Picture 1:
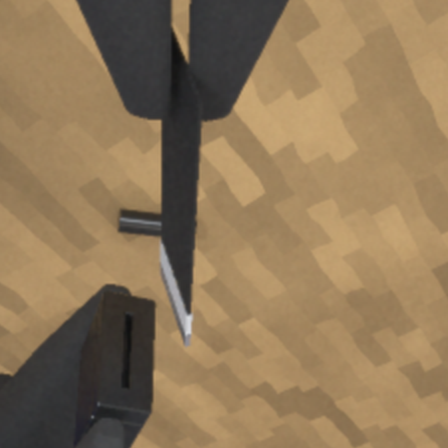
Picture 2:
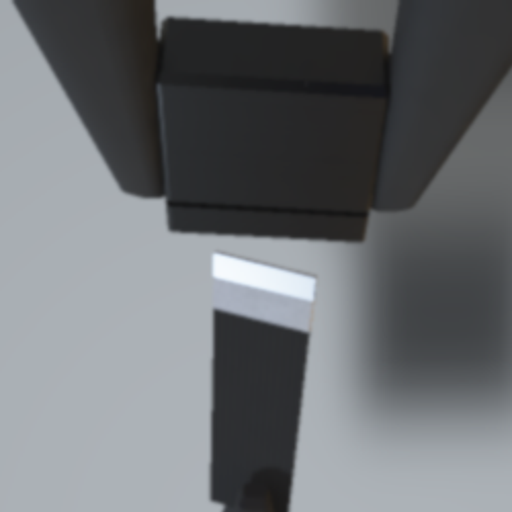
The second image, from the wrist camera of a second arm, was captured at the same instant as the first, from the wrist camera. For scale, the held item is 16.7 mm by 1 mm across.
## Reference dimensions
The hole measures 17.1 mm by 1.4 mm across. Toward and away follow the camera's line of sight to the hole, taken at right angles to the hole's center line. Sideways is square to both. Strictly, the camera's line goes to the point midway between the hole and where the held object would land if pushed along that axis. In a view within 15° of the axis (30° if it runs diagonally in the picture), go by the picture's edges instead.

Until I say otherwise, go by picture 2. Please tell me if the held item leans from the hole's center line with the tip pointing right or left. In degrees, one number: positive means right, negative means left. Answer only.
1

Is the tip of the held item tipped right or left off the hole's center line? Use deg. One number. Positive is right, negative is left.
1

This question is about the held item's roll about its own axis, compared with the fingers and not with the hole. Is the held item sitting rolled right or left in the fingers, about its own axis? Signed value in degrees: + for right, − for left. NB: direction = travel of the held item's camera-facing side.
-17

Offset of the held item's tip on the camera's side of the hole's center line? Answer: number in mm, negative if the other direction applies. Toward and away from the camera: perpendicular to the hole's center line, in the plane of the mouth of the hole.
-4.7

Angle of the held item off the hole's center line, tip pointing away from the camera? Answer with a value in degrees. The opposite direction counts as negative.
16

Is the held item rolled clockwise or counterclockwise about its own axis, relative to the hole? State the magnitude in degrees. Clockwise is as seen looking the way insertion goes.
Counterclockwise, 17°
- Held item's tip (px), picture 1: [174, 308]
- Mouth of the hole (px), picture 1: [128, 349]
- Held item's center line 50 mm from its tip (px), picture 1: [180, 94]
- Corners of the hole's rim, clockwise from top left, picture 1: [126, 313], [133, 314], [129, 387], [122, 386]
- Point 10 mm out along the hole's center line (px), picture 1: [141, 322]
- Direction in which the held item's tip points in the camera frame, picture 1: [-0.02, 0.42, 0.91]
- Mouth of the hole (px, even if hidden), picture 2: [267, 209]
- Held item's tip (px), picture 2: [265, 264]
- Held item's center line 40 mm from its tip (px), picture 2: [252, 452]
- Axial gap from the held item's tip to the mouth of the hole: 16.2 mm
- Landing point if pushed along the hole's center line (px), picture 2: [268, 183]
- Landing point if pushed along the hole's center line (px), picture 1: [150, 353]
